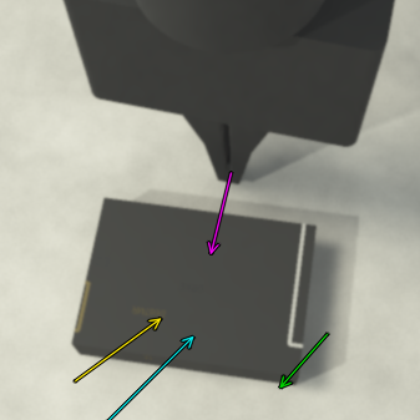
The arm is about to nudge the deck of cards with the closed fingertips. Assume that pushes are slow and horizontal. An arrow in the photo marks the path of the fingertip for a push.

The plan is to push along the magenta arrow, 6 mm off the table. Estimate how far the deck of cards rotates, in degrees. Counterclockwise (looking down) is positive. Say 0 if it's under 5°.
0
